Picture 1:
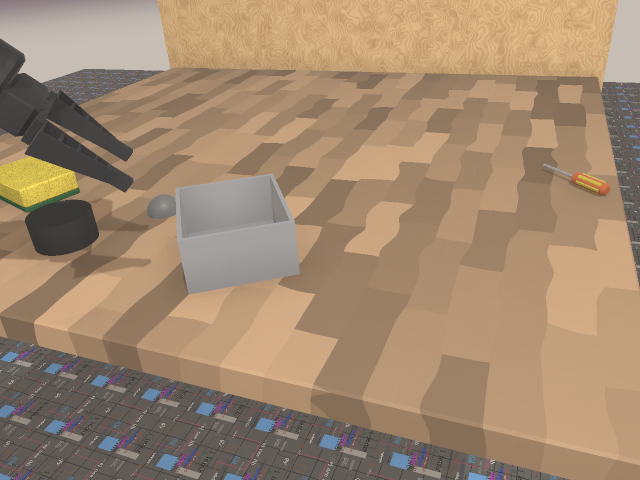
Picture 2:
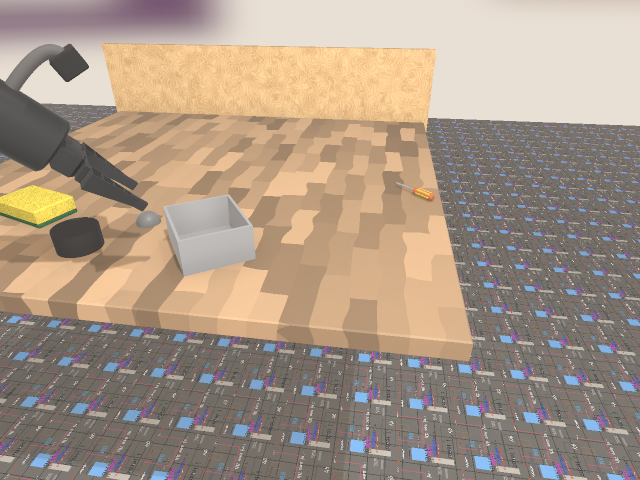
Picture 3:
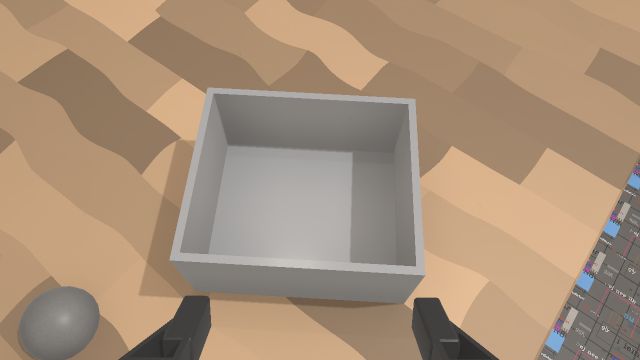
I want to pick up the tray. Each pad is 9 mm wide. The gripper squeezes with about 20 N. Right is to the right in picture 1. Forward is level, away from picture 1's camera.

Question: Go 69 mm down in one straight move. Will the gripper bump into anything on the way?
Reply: No
